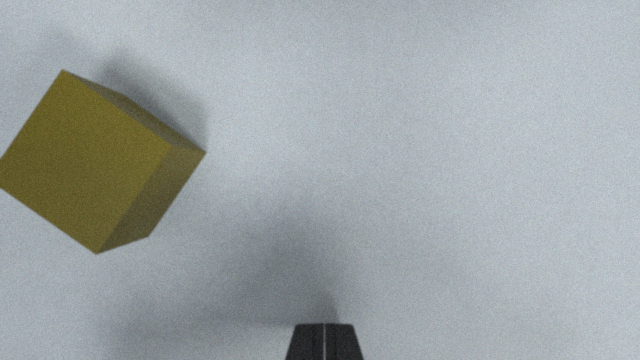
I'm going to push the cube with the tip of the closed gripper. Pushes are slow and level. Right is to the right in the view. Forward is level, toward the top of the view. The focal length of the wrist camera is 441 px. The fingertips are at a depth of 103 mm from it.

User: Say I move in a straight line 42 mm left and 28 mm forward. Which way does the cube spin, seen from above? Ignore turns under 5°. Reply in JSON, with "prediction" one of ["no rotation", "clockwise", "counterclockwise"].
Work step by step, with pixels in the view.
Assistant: The push goes from (324, 331) to (144, 212).
In the view, it goes mostly left.
The center of mass is at (111, 164). Projected to the push's height, it's at (128, 165).
The push's line passes below the center of mass.
Pushing left, below the center of mass, turns it clockwise.
Answer: {"prediction": "clockwise"}
